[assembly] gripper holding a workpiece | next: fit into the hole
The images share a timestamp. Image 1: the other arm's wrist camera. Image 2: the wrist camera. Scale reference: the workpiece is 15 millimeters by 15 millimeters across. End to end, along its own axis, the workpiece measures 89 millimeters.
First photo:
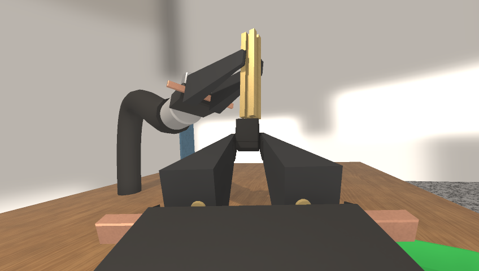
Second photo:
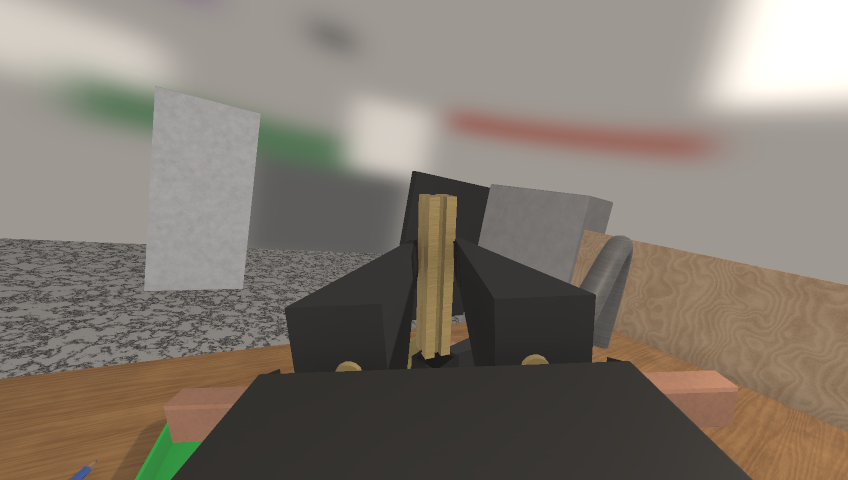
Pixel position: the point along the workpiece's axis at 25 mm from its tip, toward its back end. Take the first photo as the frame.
[250, 93]

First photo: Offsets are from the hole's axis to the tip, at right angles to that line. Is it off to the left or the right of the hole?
right

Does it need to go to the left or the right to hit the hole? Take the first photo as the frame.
left

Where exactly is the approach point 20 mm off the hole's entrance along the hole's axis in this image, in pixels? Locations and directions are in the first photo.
[248, 102]

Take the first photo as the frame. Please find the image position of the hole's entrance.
[248, 121]

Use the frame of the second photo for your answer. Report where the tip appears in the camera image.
[432, 349]

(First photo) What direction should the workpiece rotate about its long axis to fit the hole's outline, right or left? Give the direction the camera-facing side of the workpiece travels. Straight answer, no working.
right

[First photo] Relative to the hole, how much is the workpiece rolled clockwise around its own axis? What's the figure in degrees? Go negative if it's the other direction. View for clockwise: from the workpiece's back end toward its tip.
24

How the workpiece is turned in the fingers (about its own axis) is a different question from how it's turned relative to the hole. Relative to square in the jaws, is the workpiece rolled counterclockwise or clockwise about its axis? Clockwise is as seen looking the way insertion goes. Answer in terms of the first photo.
counterclockwise

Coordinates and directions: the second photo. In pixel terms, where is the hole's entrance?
[435, 356]

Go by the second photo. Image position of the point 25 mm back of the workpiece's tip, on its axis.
[433, 310]

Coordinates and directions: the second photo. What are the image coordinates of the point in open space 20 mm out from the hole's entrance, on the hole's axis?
[435, 326]

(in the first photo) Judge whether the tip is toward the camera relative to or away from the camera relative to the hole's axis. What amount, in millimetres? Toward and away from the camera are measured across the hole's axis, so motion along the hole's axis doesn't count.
0.3 mm toward

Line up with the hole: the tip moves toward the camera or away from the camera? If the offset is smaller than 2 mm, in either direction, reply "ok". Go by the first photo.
ok

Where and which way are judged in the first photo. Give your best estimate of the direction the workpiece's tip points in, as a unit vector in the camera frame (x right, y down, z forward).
[-0.02, 0.98, -0.19]

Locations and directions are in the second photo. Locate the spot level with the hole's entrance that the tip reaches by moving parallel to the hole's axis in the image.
[432, 355]

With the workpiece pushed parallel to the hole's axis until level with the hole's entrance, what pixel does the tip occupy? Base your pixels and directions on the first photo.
[250, 121]

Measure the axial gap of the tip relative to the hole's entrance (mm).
3.7

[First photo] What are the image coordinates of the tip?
[250, 118]

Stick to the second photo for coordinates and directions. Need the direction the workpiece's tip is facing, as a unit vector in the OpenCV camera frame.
[-0.02, 0.97, 0.24]

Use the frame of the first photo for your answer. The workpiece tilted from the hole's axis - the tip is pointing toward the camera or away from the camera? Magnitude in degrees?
2 degrees away

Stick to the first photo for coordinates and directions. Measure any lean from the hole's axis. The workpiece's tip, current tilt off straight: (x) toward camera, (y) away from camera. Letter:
y
